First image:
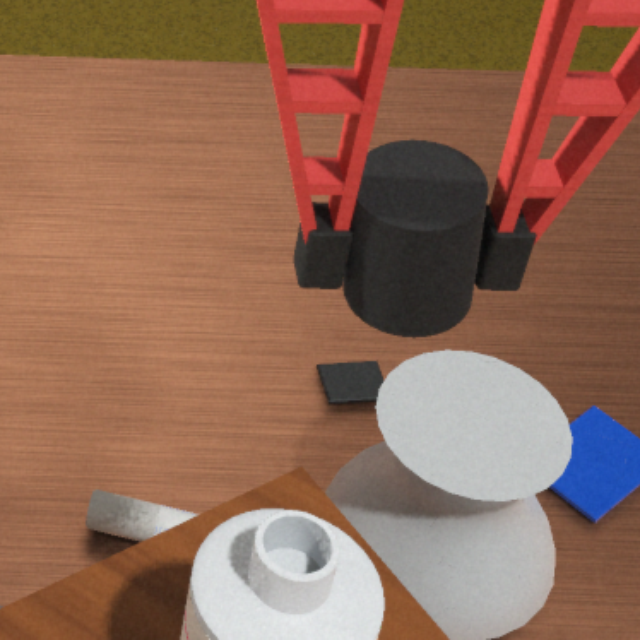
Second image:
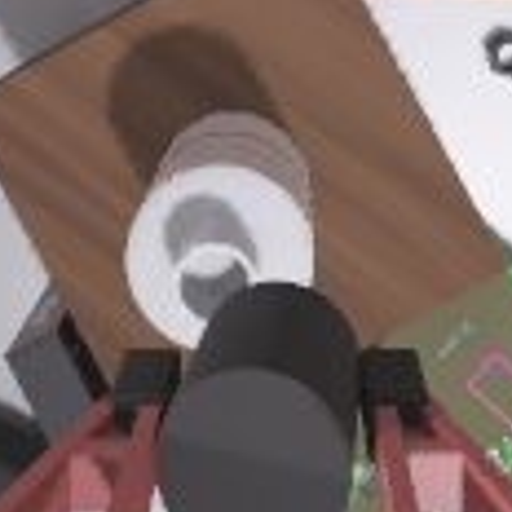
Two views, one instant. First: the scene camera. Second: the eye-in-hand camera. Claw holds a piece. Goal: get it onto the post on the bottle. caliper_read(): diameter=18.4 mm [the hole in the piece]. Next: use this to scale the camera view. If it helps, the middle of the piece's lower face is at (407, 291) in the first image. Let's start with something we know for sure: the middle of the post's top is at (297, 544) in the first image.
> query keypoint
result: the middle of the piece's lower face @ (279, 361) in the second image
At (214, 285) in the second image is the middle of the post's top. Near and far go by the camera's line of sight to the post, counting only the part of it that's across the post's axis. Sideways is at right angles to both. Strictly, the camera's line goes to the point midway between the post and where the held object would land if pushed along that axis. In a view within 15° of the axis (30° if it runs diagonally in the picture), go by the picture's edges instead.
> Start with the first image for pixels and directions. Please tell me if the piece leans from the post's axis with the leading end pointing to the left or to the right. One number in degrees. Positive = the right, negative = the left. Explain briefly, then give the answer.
Leading end at (407, 291)
20 mm back along its center line: (415, 212)
If it were straight, that would be at (427, 211)
The difference has a component of 11.5 px to the left
At about 5.97 px/mm, that's 11.5 / 5.97 = 1.9 mm
Its tail end leans asin(1.9 / 20) = 5° that way, so its leading end points to the right
So: 5

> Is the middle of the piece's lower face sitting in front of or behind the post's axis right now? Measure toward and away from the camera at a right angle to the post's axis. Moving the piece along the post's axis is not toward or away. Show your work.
The first image: leading end at (407, 291), post at (297, 544)
The second image: leading end at (279, 361), post at (214, 285)
Let g be the gap along the axis, d the offset away from the first image's camera, and s the offset to the right in the first image
s ≈ 8.3 mm
In the first image it looks 48.8 mm out along the axis: 0.6 g + 0.8 d - 0.02 s = 48.8
In the second image it looks 8.1 mm out along the axis: 0.36 g - 0.92 d + 0.15 s = 8.1
Solving: g = 60.2 mm, d = 16.1 mm
So: Behind
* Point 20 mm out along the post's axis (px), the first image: (311, 482)
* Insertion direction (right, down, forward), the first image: [-0.01, 0.76, 0.65]
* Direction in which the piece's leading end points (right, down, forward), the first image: [0.10, 0.75, 0.65]
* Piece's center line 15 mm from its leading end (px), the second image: (265, 416)
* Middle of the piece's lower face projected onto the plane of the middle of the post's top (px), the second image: (283, 223)
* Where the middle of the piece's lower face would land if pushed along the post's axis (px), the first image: (353, 494)

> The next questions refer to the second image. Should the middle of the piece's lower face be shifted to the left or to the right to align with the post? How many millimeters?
11.9 mm left

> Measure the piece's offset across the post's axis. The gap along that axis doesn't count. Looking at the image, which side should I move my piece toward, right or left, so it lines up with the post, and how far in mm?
Left, 11.9 mm
